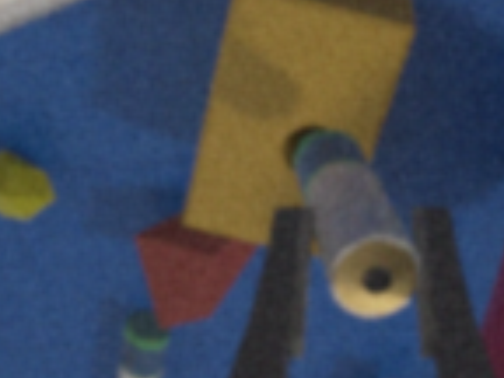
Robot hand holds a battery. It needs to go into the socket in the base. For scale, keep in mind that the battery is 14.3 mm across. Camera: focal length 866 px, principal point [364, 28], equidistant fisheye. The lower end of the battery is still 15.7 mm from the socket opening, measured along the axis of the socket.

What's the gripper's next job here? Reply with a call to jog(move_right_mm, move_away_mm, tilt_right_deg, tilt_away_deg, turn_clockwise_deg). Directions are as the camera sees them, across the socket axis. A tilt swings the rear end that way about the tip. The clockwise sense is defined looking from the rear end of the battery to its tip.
jog(-3.3, 8.4, -10, 12, 0)

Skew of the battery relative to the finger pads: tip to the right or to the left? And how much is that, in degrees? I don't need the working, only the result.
Left, 11 degrees
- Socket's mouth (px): [314, 152]
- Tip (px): [328, 160]
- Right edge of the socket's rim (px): [346, 155]
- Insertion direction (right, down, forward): [0.00, -0.41, 0.91]
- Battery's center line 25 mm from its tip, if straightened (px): [323, 235]
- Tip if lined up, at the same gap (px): [310, 192]
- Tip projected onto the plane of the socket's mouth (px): [331, 122]
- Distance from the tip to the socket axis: 9 mm
